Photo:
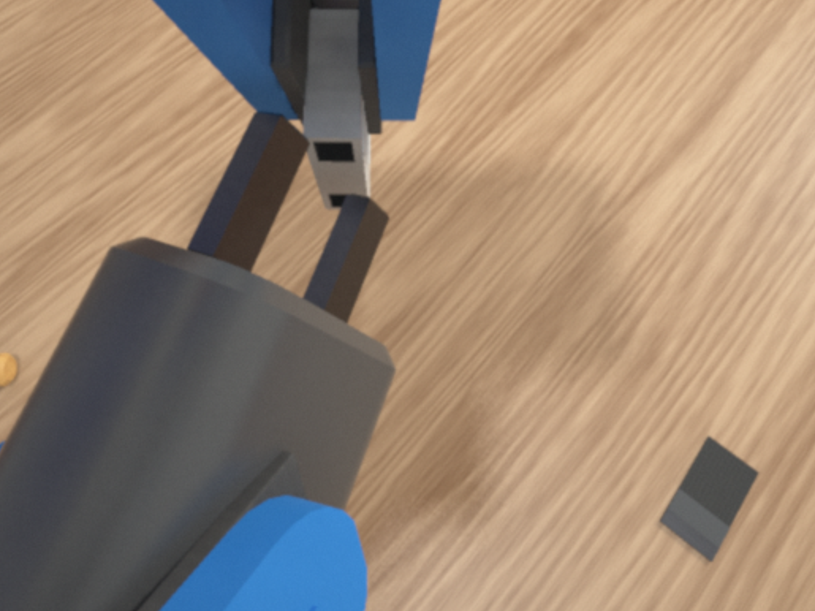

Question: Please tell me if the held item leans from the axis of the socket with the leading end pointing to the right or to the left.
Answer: Right
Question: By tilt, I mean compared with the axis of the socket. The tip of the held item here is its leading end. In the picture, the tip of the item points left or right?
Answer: right
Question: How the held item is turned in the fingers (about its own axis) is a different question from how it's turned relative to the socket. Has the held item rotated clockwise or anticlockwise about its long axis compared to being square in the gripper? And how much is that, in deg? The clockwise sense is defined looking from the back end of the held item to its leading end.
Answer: Clockwise, 2°
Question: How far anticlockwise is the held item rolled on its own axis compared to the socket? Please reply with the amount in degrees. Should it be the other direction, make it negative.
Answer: 27
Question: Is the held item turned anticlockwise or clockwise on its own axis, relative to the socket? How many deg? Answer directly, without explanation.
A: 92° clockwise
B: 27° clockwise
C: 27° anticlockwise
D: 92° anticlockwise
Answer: C
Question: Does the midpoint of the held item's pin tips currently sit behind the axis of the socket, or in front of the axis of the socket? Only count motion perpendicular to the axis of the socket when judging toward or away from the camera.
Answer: In front
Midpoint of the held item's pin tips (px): [331, 167]
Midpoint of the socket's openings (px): [340, 179]
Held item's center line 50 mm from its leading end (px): [146, 585]
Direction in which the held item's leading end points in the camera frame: [0.35, -0.88, 0.32]
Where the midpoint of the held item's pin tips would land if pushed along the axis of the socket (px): [332, 147]
